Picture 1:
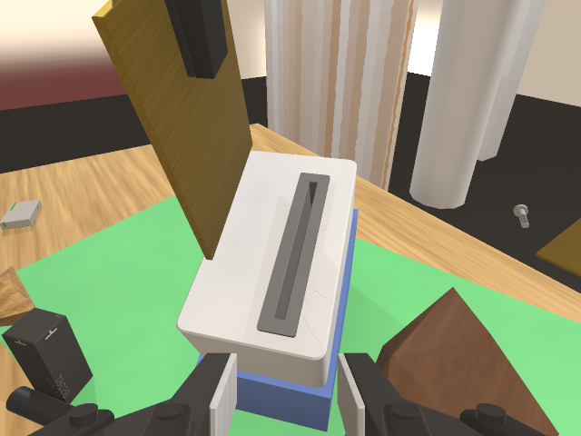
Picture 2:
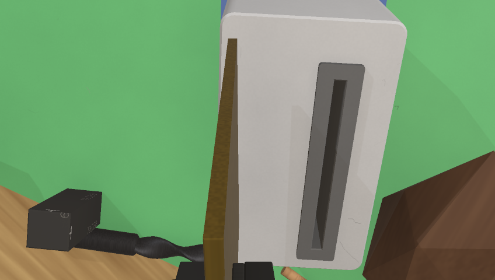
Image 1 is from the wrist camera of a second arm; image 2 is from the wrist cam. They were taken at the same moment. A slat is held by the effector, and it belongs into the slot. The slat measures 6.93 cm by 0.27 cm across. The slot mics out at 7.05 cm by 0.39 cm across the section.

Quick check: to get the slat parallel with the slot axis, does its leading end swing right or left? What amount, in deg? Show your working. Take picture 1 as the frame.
Leading end at [232, 195]
50 mm back along its center line: [206, 103]
If it were straight, that would be at [202, 103]
The difference has a component of 3.6 px right
At about 2.86 px/mm, that's 3.6 / 2.86 = 1.3 mm
Its rear end leans asin(1.3 / 50) = 1° that way, so its leading end points left
=> Right, 1°
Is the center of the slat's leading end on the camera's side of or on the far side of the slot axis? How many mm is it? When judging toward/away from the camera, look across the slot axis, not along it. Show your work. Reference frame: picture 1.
Picture 1: leading end at [232, 195], slot at [298, 241]
Picture 2: leading end at [234, 140], slot at [327, 172]
Let g be the gap along the axis, d the offset away from picture 1's camera, and s the offset to the right in picture 1
s ≈ -24.0 mm
In picture 1 it looks 24.7 mm out along the axis: 0.55 g + 0.83 d + 0.11 s = 24.7
In picture 2 it looks -17.0 mm out along the axis: 0.53 g - 0.84 d - 0.12 s = -17.0
Solving: g = 7.2 mm, d = 28.2 mm
=> Far side, 28.2 mm
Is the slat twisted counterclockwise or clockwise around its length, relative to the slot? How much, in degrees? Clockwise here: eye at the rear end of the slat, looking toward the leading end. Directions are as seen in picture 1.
Counterclockwise, 3°
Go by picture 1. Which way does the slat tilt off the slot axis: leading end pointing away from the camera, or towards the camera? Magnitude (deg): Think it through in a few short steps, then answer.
If it were straight, the slat would be seen about 43° from end-on
It's seen about 42° from end-on
Its rear end leans 43 - 42 = 1° towards the camera, so its leading end points away from the camera
=> Away, 1°
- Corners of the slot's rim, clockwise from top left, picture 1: [309, 181], [317, 182], [283, 319], [273, 317]
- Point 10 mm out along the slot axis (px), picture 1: [296, 228]
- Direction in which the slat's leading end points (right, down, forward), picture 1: [0.06, 0.60, 0.80]
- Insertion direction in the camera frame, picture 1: [0.09, 0.60, 0.79]
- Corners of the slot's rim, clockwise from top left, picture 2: [334, 80], [346, 81], [321, 249], [311, 249]
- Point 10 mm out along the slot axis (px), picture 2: [330, 187]
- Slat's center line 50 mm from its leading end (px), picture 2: [229, 234]
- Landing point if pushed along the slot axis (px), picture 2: [235, 130]
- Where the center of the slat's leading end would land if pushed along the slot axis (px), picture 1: [235, 205]
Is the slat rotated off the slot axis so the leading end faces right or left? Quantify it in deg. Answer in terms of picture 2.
Left, 2°
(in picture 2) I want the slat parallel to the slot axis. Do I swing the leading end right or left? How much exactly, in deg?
Right, 2°
